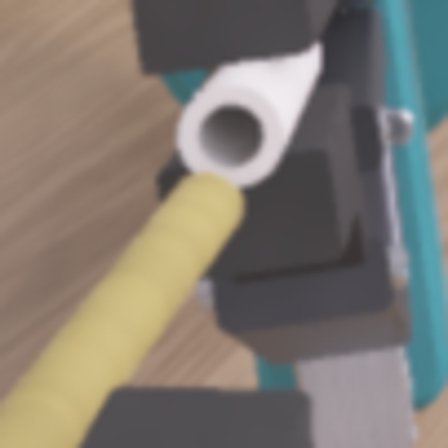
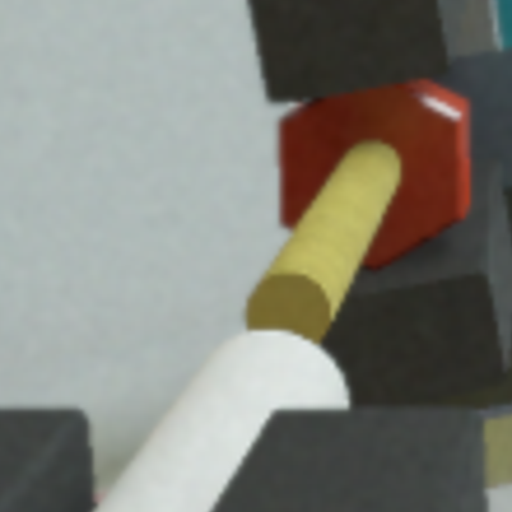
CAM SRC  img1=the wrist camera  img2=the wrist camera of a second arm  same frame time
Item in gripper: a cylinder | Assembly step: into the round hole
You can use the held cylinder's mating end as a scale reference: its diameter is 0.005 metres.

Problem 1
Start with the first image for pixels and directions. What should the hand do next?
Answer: Swing the cylinder's tail end 9° to the right and 9° toward the top of the picture, pivoting on its tip. Move the cylinder 3 mm toward the top of the picture. Then push it straight in.
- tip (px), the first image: (207, 204)
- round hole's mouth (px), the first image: (231, 135)
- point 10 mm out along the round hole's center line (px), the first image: (218, 156)
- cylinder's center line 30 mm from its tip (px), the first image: (71, 386)
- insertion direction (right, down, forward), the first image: [-0.09, -0.03, 1.00]
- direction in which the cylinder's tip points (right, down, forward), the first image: [0.07, -0.20, 0.98]
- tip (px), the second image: (288, 313)
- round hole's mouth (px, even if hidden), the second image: (271, 402)
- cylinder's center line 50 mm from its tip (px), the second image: (366, 178)
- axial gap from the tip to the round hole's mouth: 14 mm
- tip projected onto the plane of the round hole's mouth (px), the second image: (218, 415)
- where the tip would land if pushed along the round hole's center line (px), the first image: (226, 172)
